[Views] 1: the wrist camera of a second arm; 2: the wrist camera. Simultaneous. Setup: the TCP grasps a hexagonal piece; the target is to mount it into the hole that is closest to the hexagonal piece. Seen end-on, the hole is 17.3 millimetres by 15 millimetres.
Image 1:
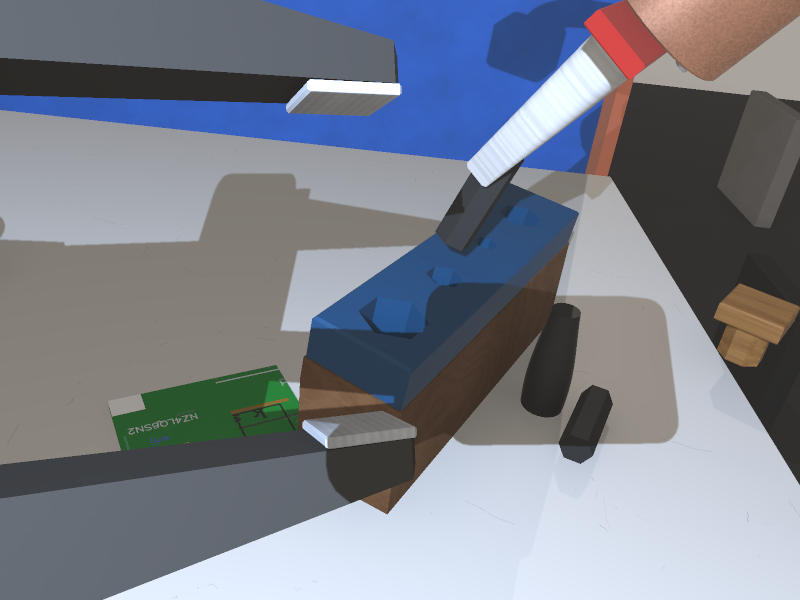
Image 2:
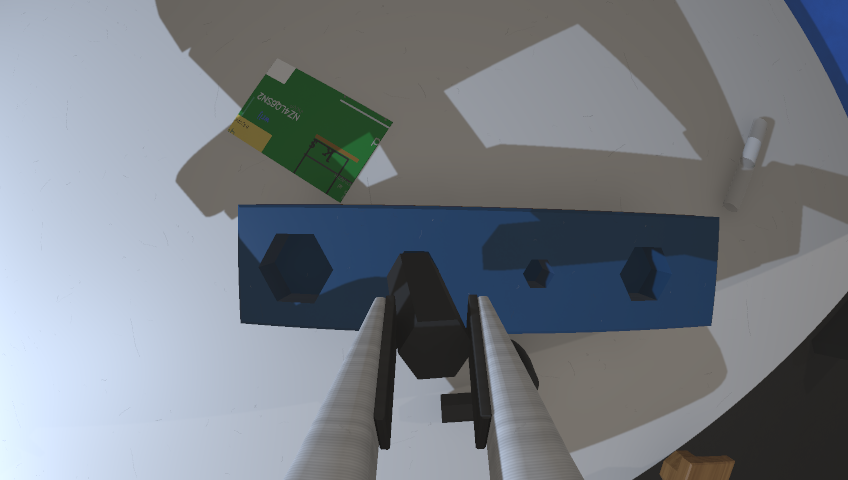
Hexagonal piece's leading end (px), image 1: (451,239)
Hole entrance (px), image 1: (444,276)
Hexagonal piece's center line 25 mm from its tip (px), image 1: (481,192)
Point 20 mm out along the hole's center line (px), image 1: (455,238)
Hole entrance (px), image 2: (415,272)
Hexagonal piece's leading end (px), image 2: (413,275)
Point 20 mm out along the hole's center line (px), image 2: (413,280)
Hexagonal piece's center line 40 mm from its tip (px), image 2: (432,337)
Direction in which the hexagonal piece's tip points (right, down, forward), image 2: [-0.13, -0.28, 0.95]
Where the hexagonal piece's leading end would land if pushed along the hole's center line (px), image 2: (415,267)
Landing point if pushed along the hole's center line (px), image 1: (441,275)
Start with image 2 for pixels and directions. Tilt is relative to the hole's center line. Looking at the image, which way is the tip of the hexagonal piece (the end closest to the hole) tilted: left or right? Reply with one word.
left
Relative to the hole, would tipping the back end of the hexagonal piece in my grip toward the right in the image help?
No
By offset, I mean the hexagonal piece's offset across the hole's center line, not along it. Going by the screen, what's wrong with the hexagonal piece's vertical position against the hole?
It's high
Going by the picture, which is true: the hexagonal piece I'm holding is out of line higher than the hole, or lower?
higher
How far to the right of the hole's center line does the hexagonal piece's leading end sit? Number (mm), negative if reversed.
0.0
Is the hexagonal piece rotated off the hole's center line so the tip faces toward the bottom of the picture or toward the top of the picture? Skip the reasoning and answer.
Up
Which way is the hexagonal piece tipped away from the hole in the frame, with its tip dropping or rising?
rising
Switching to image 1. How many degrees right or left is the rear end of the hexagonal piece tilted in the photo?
15° right.
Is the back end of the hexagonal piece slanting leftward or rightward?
It slants rightward.
